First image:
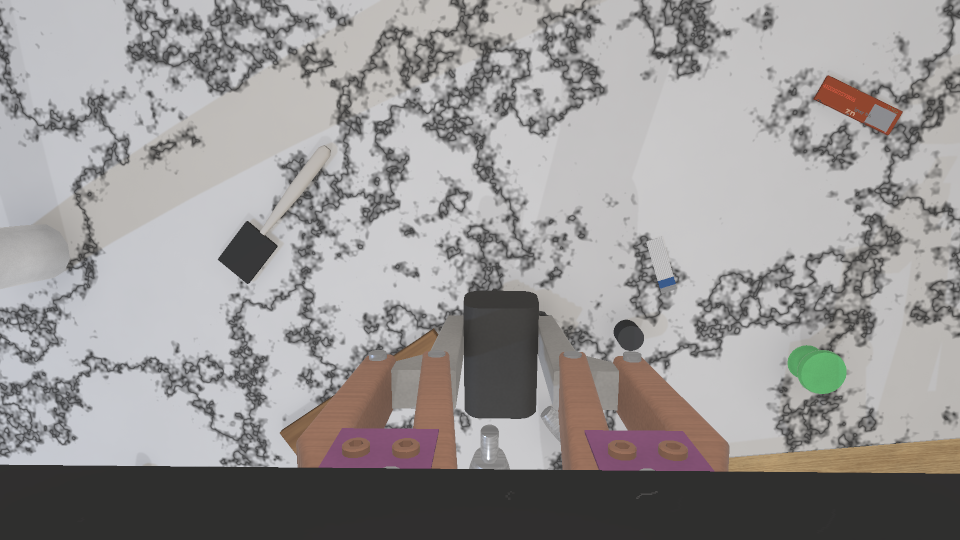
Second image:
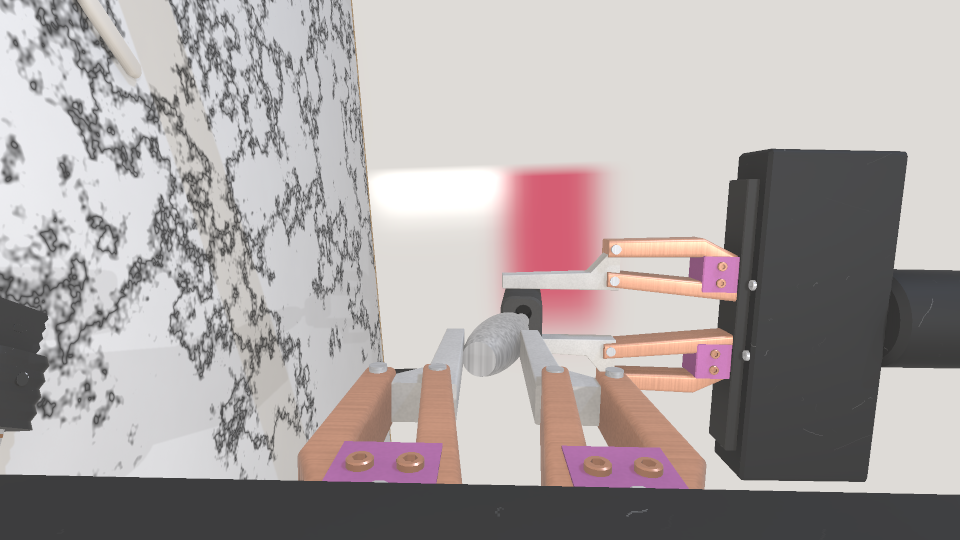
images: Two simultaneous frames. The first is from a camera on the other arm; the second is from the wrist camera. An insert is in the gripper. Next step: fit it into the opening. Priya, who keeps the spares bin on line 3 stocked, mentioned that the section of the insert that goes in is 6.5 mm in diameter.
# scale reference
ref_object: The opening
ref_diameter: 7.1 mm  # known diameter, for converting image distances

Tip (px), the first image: (489, 430)
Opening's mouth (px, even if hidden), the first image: (486, 407)
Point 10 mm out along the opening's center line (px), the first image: (486, 432)
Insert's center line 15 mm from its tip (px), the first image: (489, 461)
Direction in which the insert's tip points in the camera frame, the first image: [0.00, -0.88, -0.47]
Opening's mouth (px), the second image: (523, 313)
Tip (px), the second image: (521, 320)
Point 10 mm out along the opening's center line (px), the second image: (523, 318)
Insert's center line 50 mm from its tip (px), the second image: (486, 352)
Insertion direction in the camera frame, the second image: [0.09, -0.13, 0.99]
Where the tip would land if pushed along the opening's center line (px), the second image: (522, 315)
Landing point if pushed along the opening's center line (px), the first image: (489, 406)
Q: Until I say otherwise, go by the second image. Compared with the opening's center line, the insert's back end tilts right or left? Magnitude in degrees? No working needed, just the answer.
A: Left, 13°
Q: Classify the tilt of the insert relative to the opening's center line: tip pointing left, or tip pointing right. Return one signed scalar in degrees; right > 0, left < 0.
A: +13
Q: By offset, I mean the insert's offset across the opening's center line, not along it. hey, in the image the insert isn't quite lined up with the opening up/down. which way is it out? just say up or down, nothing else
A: down
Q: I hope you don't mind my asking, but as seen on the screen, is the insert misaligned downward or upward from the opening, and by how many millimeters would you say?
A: Downward, 1 mm
